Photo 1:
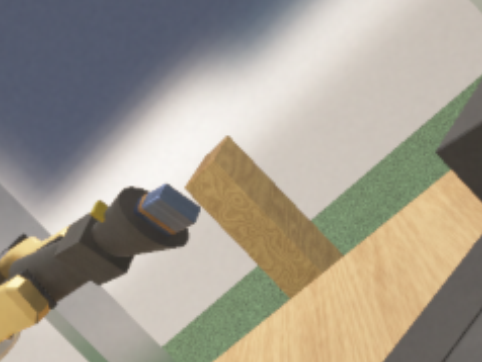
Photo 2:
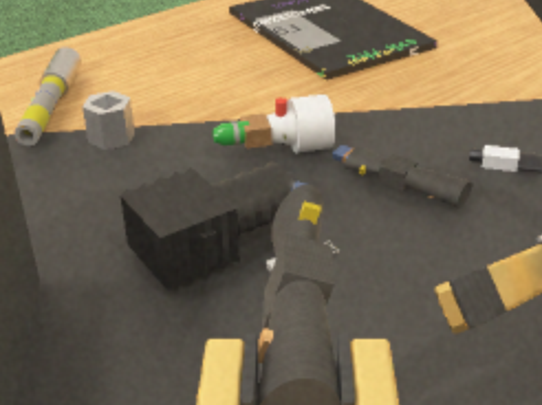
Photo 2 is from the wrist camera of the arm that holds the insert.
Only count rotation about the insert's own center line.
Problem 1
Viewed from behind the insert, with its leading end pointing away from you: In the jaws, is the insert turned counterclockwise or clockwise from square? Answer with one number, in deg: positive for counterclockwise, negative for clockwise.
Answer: -17
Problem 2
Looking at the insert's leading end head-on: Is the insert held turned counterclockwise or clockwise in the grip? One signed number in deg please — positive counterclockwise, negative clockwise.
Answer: 17
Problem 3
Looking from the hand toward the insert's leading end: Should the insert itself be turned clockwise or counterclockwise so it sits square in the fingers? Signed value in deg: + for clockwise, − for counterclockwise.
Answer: -17
